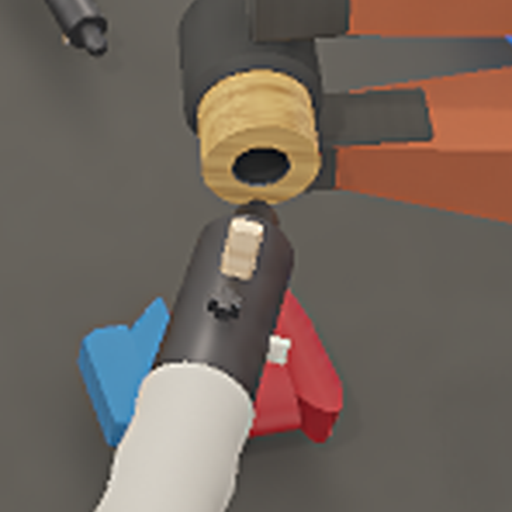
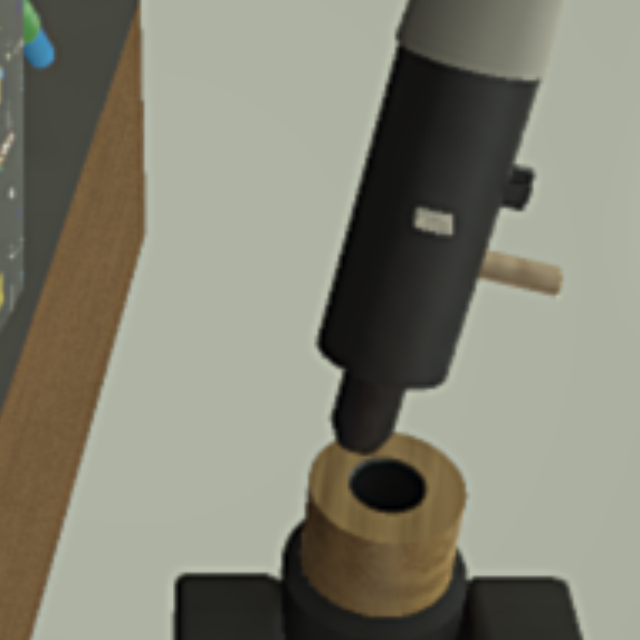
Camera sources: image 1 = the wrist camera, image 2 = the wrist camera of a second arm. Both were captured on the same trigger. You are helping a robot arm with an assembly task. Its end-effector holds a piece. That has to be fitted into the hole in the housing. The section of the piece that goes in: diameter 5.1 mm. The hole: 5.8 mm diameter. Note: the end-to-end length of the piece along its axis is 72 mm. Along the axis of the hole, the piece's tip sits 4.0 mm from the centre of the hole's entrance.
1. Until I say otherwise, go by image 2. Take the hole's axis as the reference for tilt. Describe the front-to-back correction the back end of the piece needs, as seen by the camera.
Leaning toward the camera
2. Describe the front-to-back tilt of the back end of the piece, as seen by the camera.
Leaning away from the camera
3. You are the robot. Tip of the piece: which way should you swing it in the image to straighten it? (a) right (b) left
a
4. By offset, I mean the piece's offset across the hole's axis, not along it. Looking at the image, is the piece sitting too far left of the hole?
Yes
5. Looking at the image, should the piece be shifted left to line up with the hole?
No
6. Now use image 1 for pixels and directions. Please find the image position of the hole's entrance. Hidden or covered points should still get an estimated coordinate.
[260, 167]
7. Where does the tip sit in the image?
[258, 211]
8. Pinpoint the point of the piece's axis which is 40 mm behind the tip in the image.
[176, 465]
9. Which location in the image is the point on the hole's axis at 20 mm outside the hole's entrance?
[277, 308]
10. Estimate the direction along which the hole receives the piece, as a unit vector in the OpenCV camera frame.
[0.08, -0.76, 0.64]
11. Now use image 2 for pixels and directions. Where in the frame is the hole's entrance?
[387, 484]
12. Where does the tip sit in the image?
[356, 444]
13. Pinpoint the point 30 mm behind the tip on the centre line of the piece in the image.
[463, 79]
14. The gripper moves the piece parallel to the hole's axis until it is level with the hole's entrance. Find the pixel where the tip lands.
[351, 480]
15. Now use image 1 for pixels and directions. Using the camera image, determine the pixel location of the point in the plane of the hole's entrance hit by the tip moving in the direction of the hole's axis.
[255, 185]
